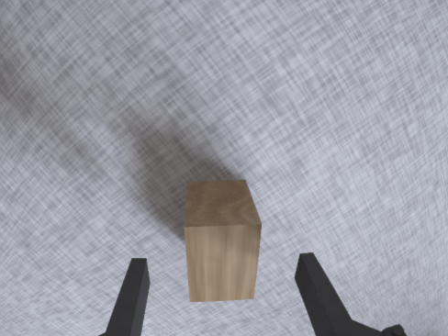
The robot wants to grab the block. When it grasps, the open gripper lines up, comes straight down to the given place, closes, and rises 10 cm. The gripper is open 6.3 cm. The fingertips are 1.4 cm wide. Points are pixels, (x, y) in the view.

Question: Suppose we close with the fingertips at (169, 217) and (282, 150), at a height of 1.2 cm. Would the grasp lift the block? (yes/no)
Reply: no
